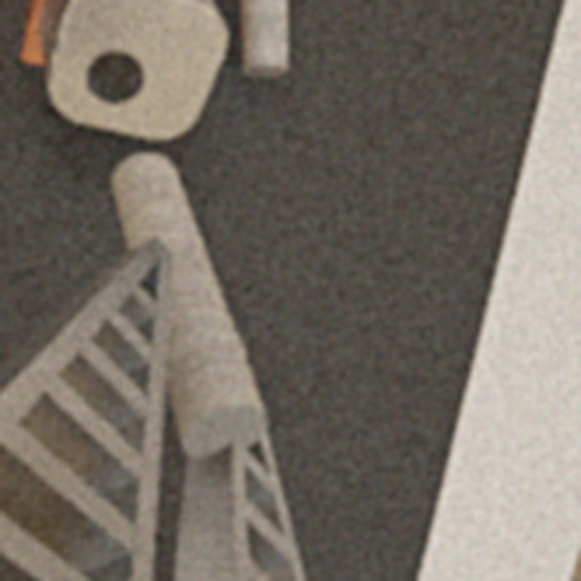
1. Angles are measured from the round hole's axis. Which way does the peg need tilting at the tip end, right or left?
Right
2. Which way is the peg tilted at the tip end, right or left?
Left
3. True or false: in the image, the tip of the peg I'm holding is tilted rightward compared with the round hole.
False
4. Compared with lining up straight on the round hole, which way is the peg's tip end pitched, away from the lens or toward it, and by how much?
Toward the lens, 2°
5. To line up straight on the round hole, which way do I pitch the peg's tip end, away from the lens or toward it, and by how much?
Away from the lens, 2°
